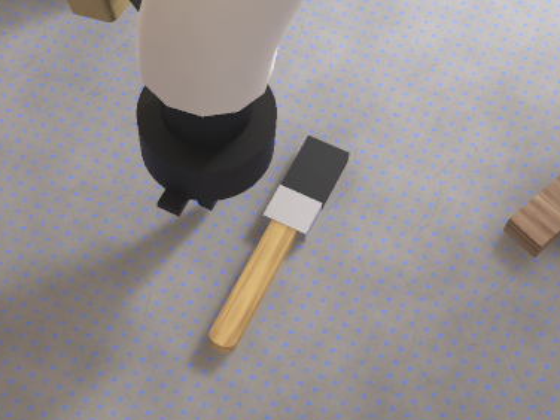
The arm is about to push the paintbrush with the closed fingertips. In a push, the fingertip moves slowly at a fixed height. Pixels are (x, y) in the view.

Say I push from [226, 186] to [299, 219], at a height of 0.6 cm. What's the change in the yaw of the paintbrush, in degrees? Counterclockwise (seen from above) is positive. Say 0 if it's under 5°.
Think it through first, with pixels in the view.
In the view, it goes mostly right.
The center of mass is at [282, 231].
The push's line passes above the center of mass.
Pushing right, above the center of mass, turns it clockwise.
Answer: -17
